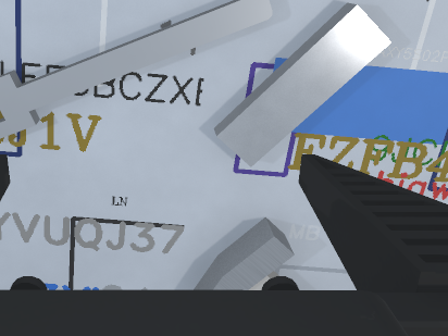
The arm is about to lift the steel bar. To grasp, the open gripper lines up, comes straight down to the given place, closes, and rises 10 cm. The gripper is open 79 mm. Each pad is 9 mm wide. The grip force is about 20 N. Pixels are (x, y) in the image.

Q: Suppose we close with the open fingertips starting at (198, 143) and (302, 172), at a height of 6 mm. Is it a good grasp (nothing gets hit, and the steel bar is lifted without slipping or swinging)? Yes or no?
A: No
